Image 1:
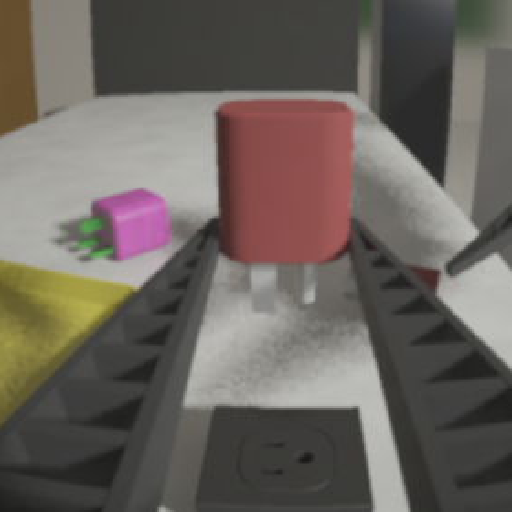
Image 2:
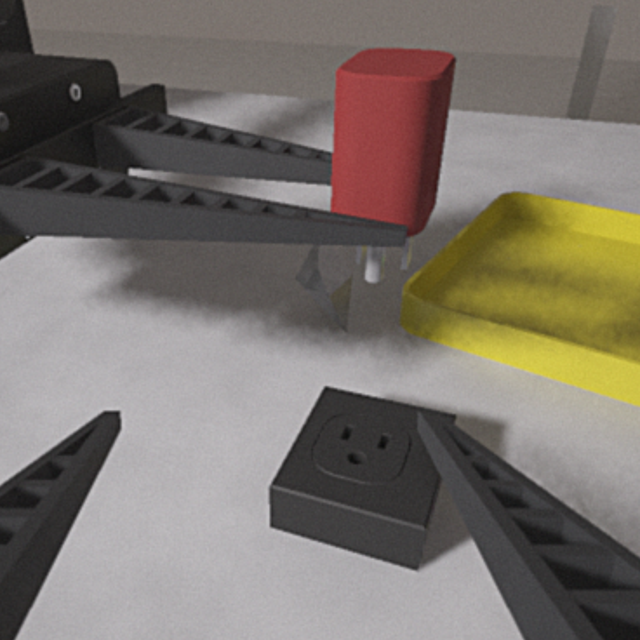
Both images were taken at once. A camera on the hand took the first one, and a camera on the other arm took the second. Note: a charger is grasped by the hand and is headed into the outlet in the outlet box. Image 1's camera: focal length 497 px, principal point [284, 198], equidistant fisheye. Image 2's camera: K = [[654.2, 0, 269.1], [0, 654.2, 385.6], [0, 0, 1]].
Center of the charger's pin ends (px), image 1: [284, 299]
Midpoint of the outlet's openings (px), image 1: [286, 457]
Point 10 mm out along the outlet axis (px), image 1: [287, 437]
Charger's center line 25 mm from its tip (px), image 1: [284, 213]
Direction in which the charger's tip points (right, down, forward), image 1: [0.00, 0.94, 0.33]
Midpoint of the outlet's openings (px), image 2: [361, 446]
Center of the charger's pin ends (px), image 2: [378, 270]
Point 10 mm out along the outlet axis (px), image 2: [363, 423]
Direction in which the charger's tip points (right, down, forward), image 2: [0.02, 0.80, 0.60]
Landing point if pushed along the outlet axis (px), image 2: [362, 444]
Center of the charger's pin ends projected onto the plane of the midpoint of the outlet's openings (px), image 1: [284, 456]
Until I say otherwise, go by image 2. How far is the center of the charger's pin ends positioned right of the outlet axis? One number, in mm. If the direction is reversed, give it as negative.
0
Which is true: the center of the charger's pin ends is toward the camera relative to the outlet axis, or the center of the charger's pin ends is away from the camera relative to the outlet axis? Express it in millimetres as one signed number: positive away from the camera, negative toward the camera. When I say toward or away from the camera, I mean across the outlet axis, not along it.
1
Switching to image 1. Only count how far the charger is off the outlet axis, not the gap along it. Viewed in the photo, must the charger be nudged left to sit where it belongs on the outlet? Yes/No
No
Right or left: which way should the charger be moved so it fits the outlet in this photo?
right
